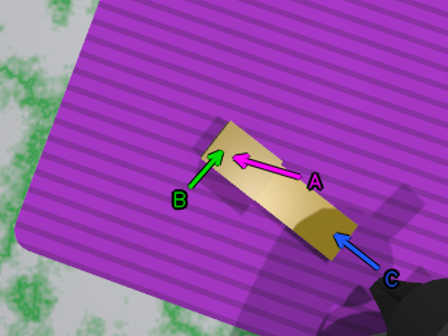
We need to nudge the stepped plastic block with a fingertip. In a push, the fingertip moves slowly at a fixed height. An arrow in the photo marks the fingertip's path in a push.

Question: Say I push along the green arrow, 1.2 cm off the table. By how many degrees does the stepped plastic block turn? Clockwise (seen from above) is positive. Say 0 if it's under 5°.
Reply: 18
